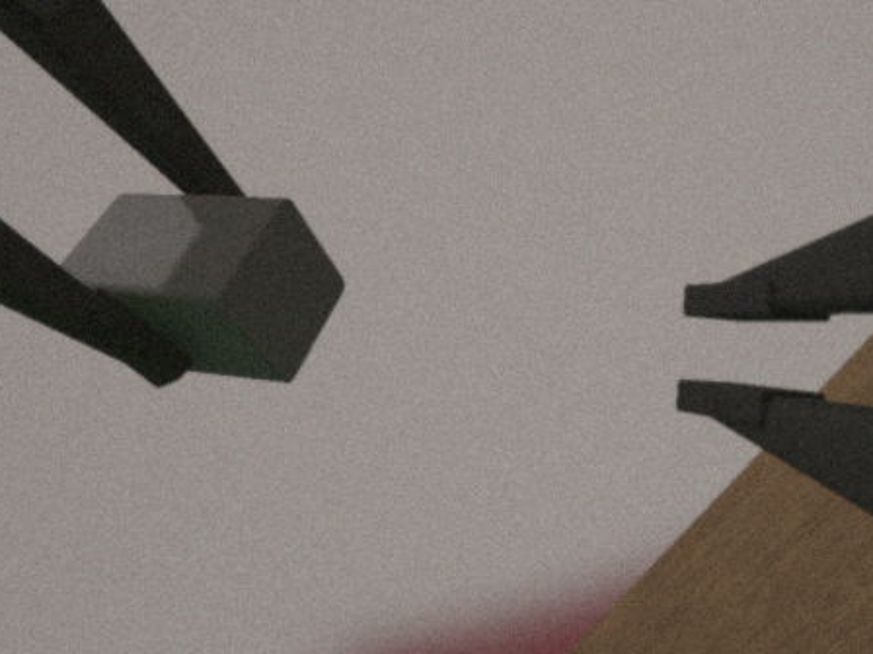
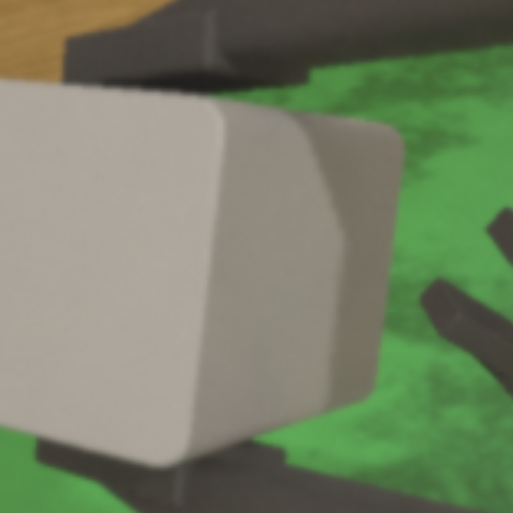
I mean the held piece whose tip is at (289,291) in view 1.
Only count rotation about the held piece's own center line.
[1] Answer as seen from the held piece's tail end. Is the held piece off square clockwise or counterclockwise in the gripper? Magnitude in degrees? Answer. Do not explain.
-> 5° clockwise
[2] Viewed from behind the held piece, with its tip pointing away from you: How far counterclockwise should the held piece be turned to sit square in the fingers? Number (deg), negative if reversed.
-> 5
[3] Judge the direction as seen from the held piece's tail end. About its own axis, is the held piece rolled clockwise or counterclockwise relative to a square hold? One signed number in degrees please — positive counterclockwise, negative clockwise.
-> -5
